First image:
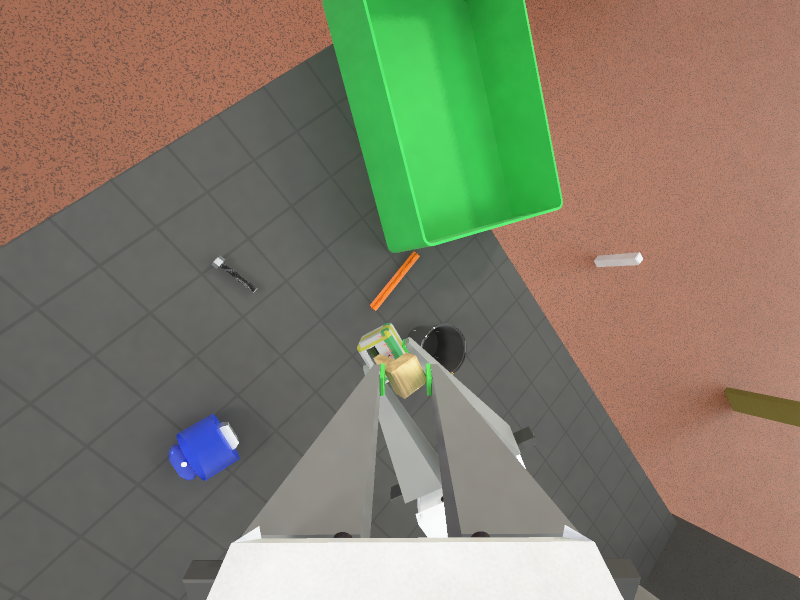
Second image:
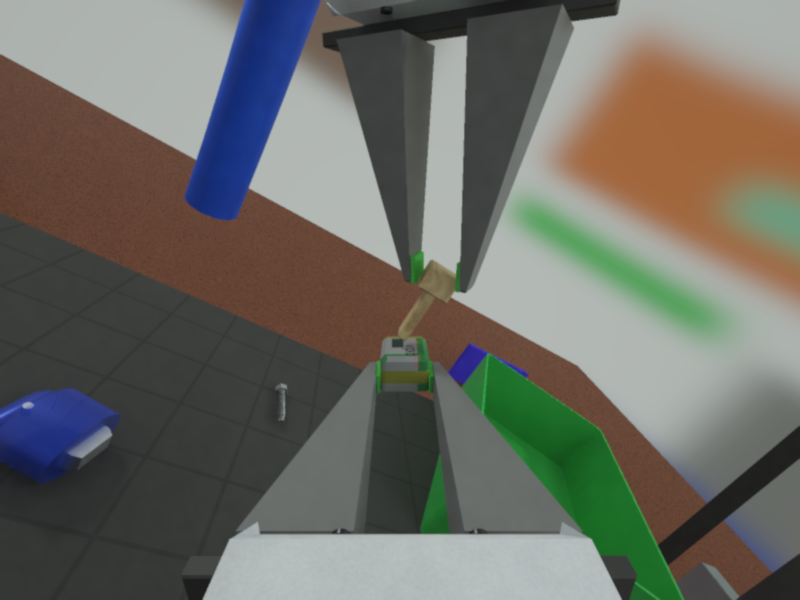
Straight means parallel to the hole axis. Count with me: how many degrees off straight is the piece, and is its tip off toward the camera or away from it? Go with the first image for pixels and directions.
21 degrees, away from the camera.
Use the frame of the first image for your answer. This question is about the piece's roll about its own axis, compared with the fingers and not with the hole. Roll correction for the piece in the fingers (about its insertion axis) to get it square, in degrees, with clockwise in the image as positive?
29°
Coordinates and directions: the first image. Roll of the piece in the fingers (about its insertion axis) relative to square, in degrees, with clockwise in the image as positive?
-29°
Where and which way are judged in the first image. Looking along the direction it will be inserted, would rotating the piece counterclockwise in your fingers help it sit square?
No
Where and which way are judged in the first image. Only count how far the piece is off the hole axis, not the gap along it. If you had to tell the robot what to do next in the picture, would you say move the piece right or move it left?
I'd say move it left.
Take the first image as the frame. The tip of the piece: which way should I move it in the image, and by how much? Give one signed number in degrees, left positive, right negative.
-24°
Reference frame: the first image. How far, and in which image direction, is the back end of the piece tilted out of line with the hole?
24° to the right
